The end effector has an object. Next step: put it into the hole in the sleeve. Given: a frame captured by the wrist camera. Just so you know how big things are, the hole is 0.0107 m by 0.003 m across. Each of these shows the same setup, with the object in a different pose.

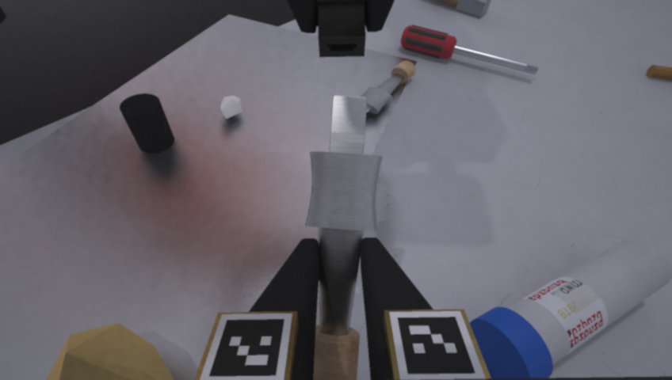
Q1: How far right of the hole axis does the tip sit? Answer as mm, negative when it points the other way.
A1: +2.1
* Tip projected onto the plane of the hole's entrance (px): (347, 37)
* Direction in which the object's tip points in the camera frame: [0.07, -1.00, -0.01]

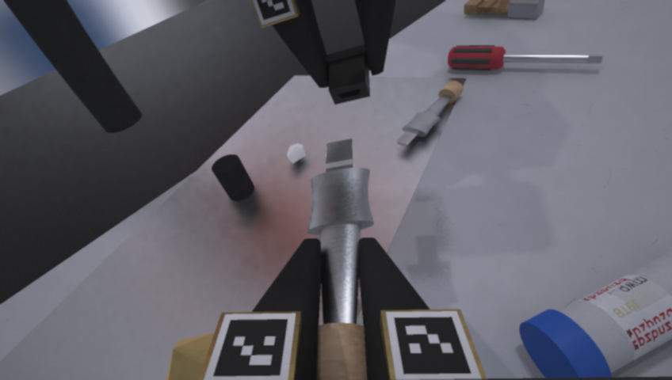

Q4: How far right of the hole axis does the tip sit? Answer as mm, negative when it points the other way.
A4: -3.8
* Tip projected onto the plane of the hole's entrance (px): (340, 98)
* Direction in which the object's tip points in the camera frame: [0.01, -0.77, 0.64]

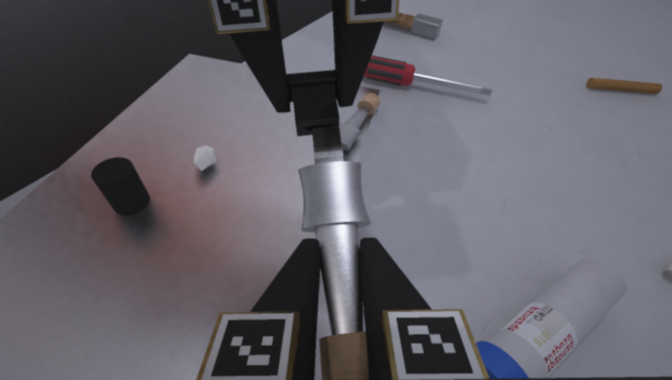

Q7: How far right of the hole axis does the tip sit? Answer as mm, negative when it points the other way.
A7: +2.8
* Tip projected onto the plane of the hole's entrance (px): (325, 128)
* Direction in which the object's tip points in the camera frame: [-0.10, -0.86, 0.49]

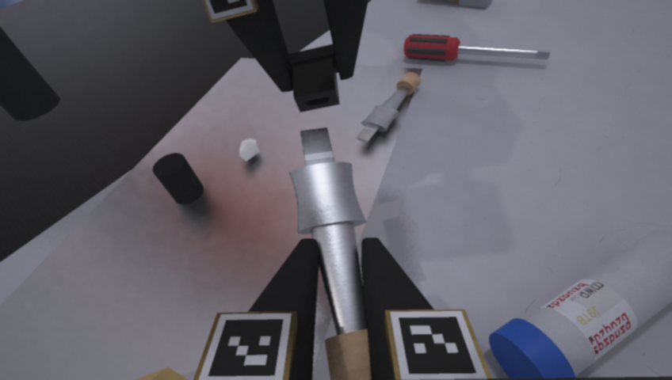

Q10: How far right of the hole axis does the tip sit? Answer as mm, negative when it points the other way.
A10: -2.0
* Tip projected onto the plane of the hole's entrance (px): (312, 107)
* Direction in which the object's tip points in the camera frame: [-0.18, -0.85, 0.50]
